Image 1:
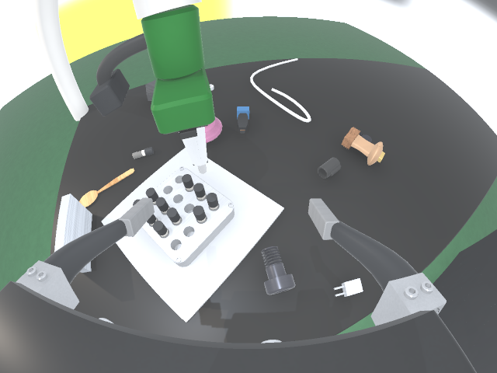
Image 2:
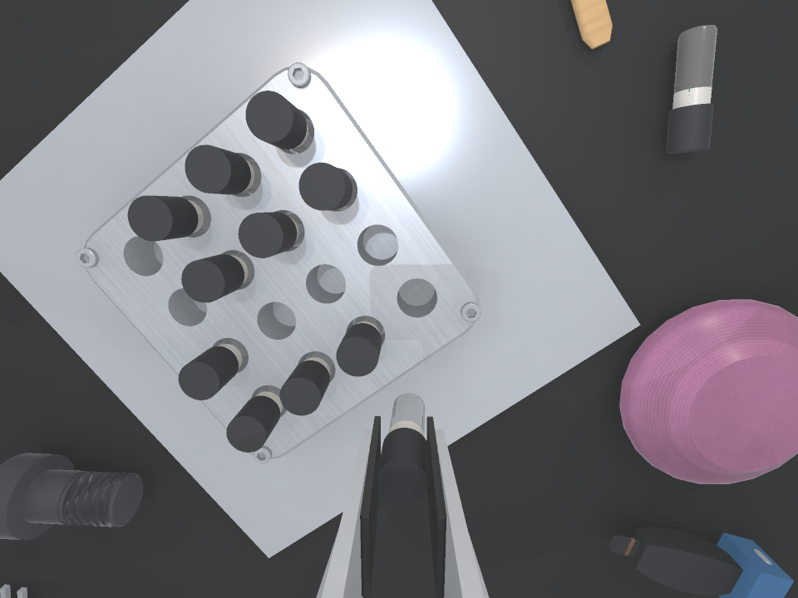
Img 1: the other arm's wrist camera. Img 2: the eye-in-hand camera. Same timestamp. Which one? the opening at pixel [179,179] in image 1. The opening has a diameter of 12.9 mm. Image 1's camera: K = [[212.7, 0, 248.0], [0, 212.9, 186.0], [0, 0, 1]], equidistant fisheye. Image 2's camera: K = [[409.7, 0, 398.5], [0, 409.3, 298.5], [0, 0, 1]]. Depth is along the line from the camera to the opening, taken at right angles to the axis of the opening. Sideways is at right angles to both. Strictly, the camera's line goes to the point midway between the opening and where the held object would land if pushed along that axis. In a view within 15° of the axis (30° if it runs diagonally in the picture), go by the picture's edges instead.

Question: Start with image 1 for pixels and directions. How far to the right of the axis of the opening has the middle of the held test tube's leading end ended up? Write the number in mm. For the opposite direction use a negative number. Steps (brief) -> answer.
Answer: Tip at (202,170), opening at (179,179)
Gap along the axis ≈ 9.6 mm
Pushed straight in, it lands at (204,175)
Its miss has a component of 24.5 px to the right
Scale that way ≈ 0.76 px/mm
Offset = 24.5 / 0.76 = 32.2 mm
=> 32.2

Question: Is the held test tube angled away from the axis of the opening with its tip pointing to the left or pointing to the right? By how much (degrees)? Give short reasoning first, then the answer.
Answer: Tip at (202,170)
10 mm back along its center line: (201,165)
If it were straight, that would be at (201,165)
The difference has a component of 0.1 px to the right
At about 0.81 px/mm, that's 0.1 / 0.81 = 0.1 mm
Its tail end leans asin(0.1 / 10) = 1° that way, so its tip points to the left
=> left, 1 deg
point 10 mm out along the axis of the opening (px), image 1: (177,174)
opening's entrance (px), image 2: (417,298)
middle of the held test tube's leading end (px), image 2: (409,405)
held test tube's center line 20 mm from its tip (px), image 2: (405,442)
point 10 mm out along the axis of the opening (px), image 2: (417,305)
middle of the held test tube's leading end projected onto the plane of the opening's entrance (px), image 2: (409,392)

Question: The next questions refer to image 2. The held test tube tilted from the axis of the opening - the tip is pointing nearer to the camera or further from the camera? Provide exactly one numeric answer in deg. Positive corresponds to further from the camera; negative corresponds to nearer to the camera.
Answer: -1

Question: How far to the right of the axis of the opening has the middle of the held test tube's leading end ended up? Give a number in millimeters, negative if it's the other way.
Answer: -2.5

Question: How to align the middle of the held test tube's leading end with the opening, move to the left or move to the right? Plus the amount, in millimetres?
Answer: right, 2.5 mm
